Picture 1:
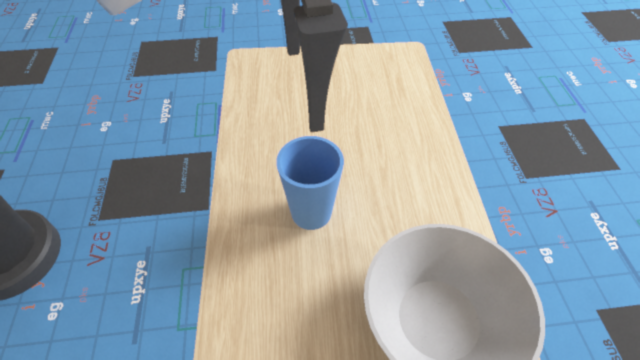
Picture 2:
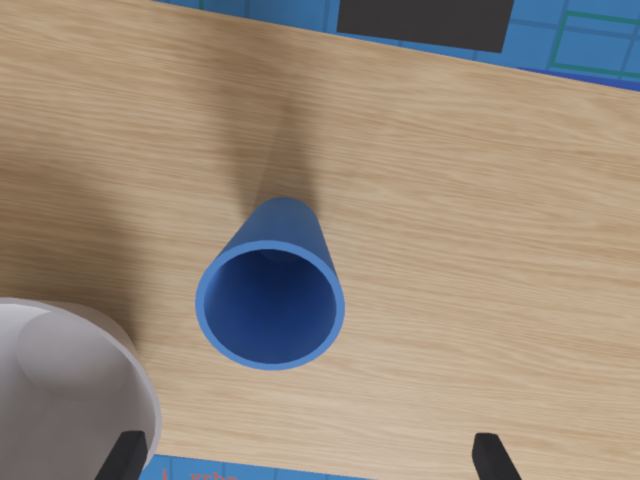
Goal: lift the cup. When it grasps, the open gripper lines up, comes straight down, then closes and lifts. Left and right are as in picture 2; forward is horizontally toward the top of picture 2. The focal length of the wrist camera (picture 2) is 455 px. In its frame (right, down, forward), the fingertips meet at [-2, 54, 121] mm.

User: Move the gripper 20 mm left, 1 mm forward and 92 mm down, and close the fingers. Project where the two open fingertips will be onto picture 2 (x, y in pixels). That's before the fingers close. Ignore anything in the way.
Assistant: [172, 280] and [364, 282]

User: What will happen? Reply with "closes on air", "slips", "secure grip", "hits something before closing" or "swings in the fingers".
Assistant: secure grip
